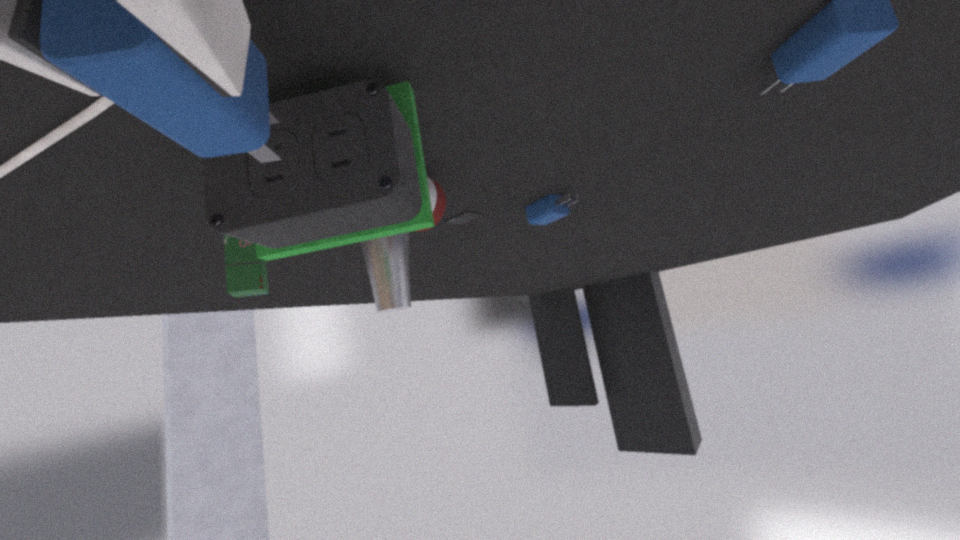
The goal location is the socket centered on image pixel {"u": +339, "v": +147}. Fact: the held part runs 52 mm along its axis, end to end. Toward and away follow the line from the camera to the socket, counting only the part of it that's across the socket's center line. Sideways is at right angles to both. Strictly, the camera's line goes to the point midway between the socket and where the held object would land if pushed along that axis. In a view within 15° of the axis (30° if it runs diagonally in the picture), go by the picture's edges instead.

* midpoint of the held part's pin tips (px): (271, 140)
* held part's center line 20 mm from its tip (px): (226, 100)
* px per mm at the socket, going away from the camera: 2.3
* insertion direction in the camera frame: [0.12, 0.15, 0.98]
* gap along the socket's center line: 24.9 mm
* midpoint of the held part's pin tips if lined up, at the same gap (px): (299, 109)
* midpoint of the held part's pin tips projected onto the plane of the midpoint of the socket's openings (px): (315, 173)
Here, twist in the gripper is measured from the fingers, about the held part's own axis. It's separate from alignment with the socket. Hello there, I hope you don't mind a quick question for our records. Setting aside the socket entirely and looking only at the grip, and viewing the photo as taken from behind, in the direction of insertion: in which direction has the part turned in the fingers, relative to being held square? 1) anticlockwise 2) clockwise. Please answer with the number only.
1
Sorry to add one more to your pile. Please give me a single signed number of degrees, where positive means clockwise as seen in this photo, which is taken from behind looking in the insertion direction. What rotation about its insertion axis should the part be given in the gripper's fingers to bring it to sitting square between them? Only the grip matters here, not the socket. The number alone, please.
9
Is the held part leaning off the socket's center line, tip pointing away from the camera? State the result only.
yes
